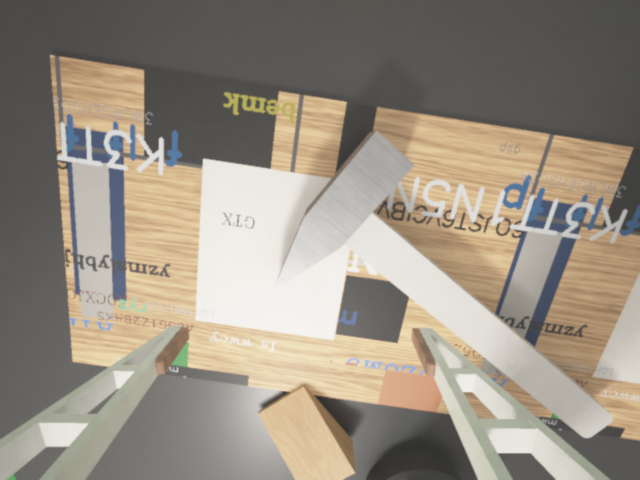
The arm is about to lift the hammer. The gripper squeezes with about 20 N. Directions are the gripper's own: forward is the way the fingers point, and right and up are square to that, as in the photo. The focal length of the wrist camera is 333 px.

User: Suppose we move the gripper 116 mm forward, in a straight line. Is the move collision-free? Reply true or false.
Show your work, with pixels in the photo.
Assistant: Path of the gripper's tip: (299, 332) to (312, 241)
Height above the table: 124 mm to 8 mm
After 102 mm, a finger hits the hammer at (374, 250).
Answer: false

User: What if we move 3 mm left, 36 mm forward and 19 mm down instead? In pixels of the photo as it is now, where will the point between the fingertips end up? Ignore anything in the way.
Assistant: (300, 326)

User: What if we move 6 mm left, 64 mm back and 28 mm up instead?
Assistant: (221, 404)

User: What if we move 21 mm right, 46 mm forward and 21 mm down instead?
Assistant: (348, 320)

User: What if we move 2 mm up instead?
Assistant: (299, 329)

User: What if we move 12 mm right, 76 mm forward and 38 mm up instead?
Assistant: (331, 195)

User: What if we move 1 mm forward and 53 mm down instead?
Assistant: (302, 445)

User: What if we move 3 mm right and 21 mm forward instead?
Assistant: (311, 305)

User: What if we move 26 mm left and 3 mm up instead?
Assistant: (226, 324)
